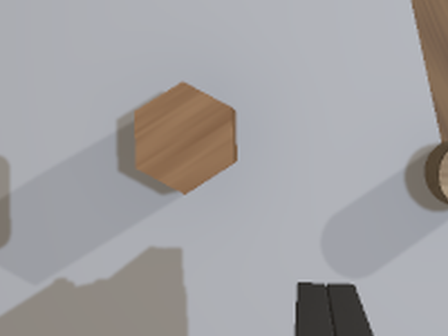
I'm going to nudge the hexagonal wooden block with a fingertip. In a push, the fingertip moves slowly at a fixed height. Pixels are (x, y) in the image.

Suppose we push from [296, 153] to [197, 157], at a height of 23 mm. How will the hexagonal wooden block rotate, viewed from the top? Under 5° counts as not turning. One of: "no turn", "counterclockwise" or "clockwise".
clockwise
